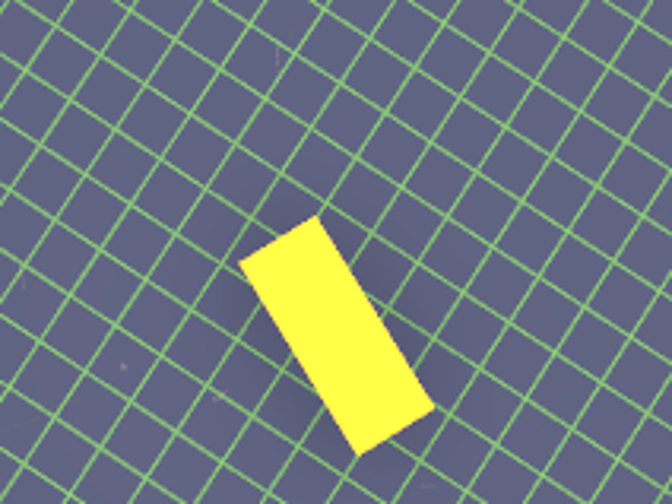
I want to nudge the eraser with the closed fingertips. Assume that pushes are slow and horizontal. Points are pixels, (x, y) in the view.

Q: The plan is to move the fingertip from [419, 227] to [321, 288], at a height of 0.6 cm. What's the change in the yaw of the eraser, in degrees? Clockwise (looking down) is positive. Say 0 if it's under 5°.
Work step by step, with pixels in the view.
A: In the view, it goes mostly left.
The center of mass is at [335, 335].
The push's line passes above the center of mass.
Pushing left, above the center of mass, turns it counterclockwise.
Answer: -28
